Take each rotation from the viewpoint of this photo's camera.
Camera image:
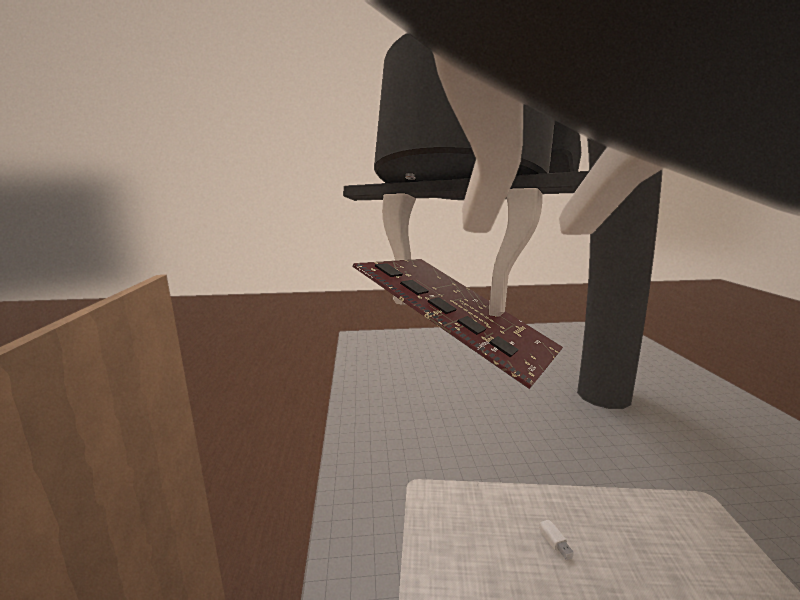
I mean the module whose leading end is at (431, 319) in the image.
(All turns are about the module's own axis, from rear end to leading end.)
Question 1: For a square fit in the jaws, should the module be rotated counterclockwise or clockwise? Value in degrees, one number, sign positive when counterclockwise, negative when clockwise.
+26
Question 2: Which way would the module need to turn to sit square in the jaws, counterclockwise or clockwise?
counterclockwise
